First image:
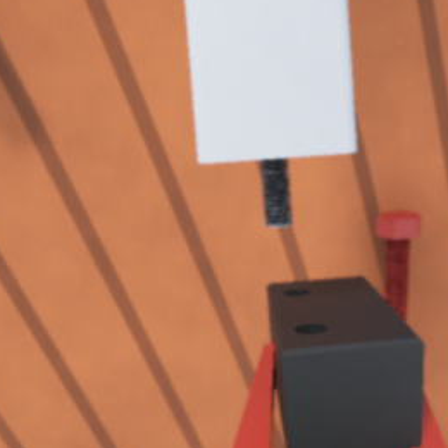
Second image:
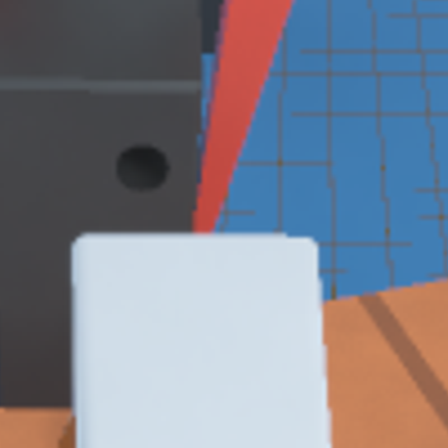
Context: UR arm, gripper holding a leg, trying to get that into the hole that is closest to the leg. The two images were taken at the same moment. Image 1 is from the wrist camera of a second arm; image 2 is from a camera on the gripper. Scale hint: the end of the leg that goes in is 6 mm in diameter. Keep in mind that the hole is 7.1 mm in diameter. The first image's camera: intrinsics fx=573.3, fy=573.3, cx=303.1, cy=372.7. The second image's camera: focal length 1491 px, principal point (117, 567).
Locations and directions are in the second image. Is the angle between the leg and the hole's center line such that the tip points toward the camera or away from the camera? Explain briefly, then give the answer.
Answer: If it were straight, the leg would be seen about 37° from end-on
It's seen about 33° from end-on
Its rear end leans 37 - 33 = 4° toward the camera, so its tip points away from the camera
=> away
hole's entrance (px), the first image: (311, 328)
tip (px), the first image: (278, 224)
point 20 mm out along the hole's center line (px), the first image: (306, 233)
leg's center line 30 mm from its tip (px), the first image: (265, 49)
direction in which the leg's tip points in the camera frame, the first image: [0.05, 0.89, 0.45]
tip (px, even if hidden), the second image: (187, 269)
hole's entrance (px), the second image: (142, 168)
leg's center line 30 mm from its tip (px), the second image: (195, 427)
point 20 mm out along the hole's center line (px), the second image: (142, 261)
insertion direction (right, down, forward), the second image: [0.01, -0.75, 0.67]
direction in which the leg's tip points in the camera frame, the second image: [0.00, -0.70, 0.71]
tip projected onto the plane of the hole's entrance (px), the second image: (183, 165)
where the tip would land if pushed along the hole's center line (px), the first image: (286, 331)
